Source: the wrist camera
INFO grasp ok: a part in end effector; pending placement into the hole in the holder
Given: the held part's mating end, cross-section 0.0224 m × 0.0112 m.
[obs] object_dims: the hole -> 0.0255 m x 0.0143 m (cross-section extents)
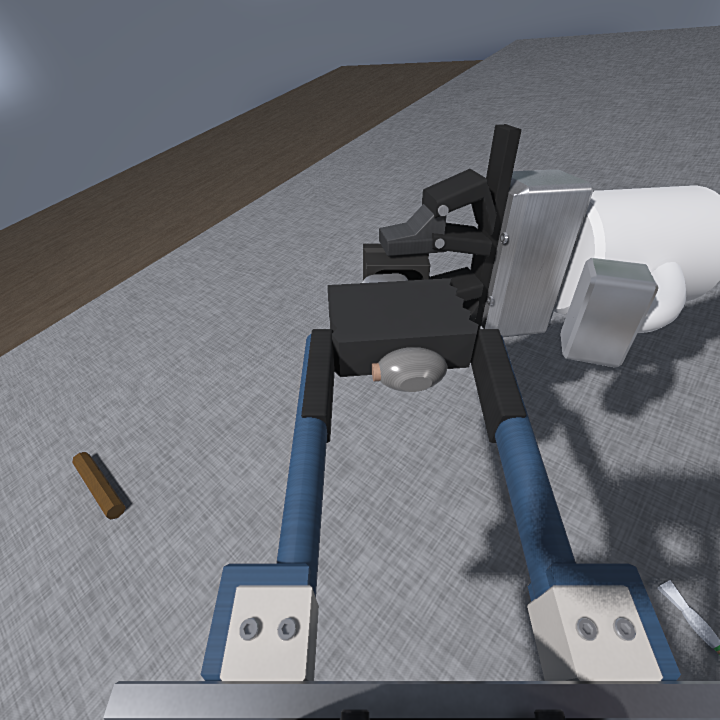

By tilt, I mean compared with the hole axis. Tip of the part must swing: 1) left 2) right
2

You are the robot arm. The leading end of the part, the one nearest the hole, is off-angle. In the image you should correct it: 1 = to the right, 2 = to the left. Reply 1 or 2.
1

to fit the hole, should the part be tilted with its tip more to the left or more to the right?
right

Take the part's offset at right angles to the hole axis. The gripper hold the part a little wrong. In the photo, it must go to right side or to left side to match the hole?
Right side

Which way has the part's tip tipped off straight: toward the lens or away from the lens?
Toward the lens, by 3°.

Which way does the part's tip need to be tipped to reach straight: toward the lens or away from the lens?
Away from the lens, by 3°.

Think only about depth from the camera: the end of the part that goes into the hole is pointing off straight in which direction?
Toward the camera

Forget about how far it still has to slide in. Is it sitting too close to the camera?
Yes

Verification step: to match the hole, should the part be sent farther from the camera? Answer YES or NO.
YES
